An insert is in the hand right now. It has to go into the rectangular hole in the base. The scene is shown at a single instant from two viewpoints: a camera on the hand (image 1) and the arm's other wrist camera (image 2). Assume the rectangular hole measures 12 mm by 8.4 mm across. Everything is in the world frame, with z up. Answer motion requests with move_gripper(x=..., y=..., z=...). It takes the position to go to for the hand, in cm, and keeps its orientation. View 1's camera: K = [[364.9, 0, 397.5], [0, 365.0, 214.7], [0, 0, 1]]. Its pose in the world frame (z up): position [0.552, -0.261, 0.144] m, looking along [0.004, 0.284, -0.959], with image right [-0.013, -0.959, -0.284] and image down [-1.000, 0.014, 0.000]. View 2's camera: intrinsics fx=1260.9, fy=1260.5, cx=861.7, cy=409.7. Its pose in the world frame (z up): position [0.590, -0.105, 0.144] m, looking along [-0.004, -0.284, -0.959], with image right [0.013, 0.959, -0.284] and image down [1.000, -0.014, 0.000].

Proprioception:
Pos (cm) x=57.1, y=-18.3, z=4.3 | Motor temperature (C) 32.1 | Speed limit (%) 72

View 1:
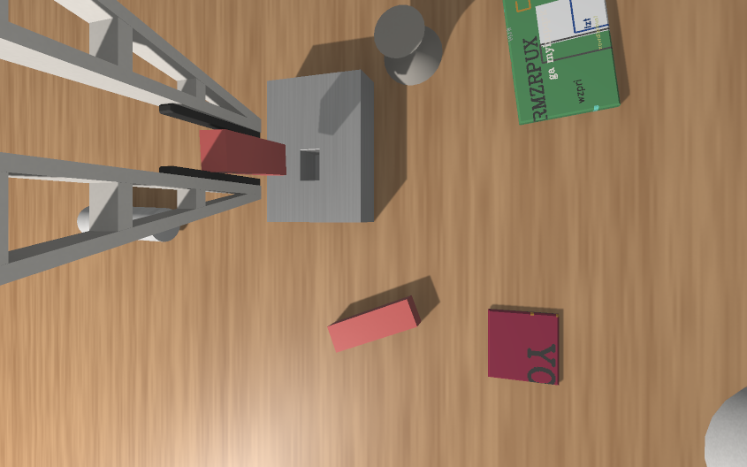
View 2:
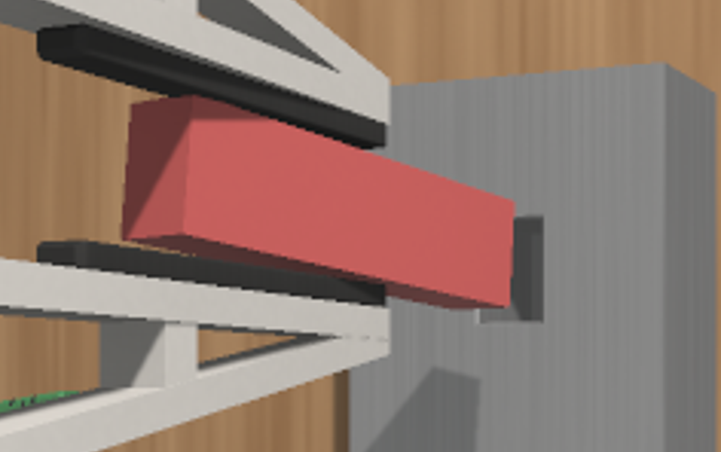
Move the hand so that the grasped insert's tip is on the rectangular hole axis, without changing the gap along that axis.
move_gripper(x=57.1, y=-18.9, z=4.3)

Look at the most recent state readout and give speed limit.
72%

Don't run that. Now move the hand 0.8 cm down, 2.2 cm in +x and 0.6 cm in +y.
move_gripper(x=59.3, y=-17.7, z=3.5)
